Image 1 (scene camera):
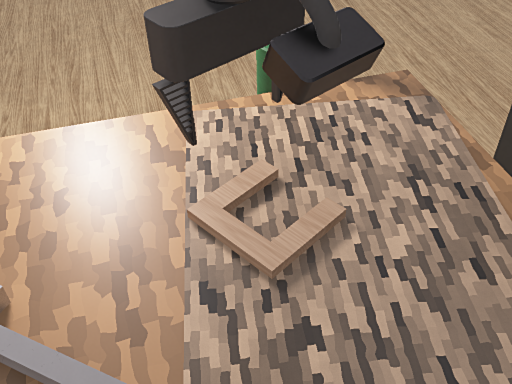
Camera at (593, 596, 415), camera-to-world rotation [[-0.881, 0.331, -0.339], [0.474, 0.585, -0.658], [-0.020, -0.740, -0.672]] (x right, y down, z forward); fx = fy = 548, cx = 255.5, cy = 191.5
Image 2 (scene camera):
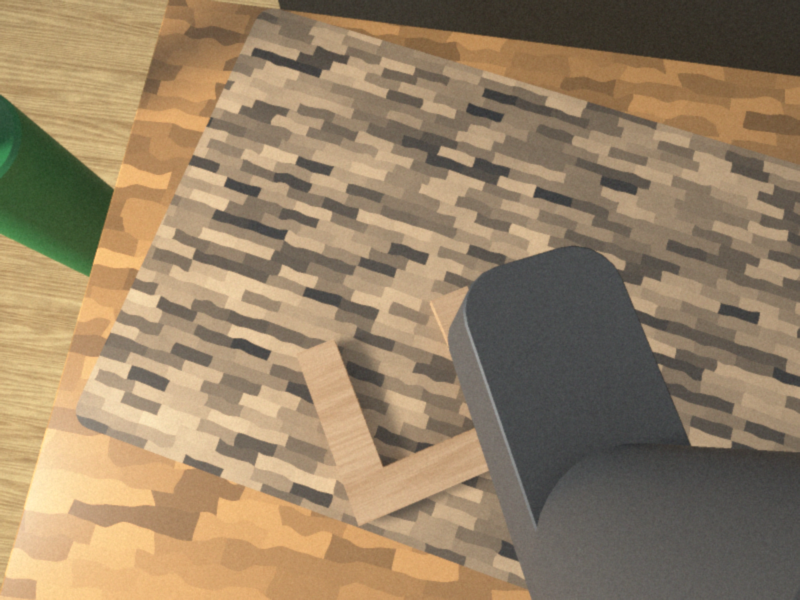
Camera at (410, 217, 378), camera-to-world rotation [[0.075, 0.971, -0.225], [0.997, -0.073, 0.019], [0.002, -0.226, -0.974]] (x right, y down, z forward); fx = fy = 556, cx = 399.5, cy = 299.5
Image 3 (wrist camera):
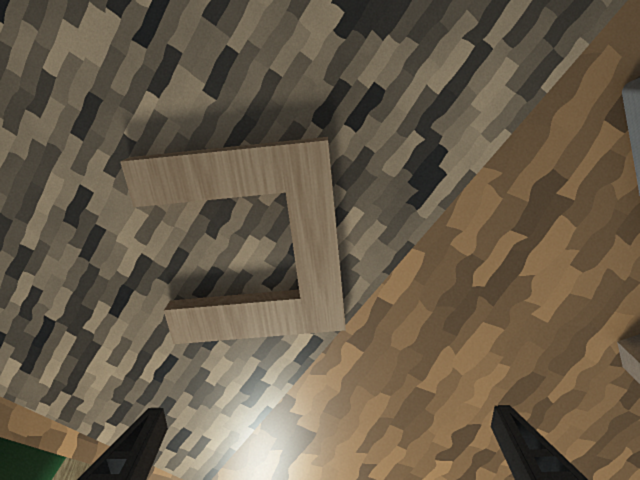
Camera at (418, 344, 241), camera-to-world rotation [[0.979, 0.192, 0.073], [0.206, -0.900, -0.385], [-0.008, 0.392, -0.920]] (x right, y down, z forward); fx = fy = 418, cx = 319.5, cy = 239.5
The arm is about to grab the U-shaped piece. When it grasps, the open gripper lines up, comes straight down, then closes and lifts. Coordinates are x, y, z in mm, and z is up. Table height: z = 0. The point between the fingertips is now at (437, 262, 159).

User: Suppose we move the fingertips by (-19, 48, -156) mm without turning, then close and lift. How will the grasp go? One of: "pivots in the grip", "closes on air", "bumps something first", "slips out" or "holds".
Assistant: closes on air

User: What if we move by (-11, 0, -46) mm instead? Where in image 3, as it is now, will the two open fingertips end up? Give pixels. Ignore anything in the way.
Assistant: (180, 312) and (415, 310)

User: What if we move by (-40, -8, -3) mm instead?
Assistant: (17, 406) and (333, 404)

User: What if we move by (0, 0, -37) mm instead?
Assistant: (203, 332) and (451, 330)

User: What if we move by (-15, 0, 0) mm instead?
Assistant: (107, 408) and (436, 406)

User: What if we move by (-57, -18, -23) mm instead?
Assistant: (7, 373) and (272, 370)

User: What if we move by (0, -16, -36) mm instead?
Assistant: (198, 370) and (437, 368)

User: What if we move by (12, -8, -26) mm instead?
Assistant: (230, 378) and (489, 376)

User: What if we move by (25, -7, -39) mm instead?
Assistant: (272, 357) and (509, 355)
